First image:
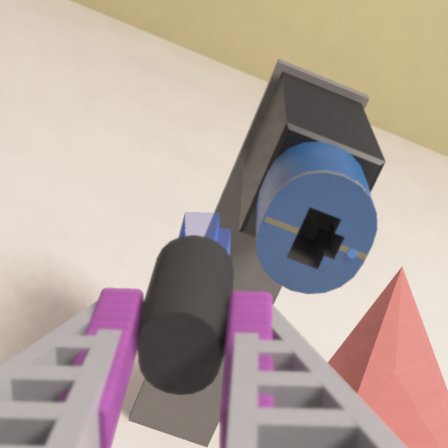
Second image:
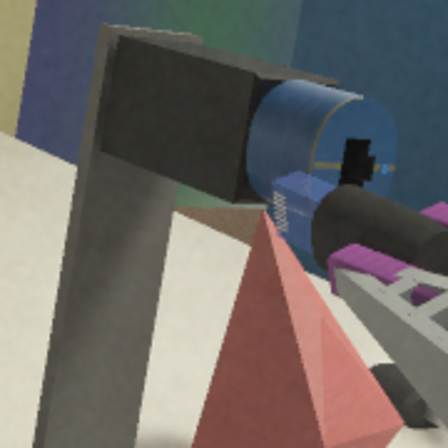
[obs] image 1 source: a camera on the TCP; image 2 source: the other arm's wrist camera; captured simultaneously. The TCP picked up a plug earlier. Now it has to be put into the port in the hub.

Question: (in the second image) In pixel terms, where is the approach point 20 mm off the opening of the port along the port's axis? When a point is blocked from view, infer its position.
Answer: [424, 191]

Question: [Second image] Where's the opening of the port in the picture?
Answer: [353, 167]

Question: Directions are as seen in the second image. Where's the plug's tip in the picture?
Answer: [286, 203]

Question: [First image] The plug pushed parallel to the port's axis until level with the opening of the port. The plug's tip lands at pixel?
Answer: [204, 227]

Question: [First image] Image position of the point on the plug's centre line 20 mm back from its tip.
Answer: [192, 289]

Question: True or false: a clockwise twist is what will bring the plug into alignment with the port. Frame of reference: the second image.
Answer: True

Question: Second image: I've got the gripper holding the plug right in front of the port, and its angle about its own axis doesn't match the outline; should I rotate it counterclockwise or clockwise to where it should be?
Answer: Rotate it 20.8° clockwise.

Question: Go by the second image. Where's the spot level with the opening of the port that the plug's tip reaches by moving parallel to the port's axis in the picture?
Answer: [268, 196]

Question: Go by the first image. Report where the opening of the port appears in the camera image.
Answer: [313, 238]

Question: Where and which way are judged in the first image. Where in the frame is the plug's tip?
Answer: [202, 238]

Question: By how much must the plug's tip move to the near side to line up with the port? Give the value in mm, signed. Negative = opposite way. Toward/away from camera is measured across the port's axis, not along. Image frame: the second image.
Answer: -19.5

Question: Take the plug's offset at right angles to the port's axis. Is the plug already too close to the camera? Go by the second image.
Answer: Yes

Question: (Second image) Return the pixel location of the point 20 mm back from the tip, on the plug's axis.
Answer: [357, 236]

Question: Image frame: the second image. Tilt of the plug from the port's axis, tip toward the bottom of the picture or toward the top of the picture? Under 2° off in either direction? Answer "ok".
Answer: Up

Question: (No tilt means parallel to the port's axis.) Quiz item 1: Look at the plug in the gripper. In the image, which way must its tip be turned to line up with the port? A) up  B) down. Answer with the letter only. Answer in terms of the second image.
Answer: B

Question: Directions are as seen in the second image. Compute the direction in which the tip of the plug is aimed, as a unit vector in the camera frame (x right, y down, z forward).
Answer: [-0.61, -0.21, 0.77]

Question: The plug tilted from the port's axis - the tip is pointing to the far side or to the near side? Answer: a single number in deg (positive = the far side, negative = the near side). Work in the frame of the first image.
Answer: -2.8
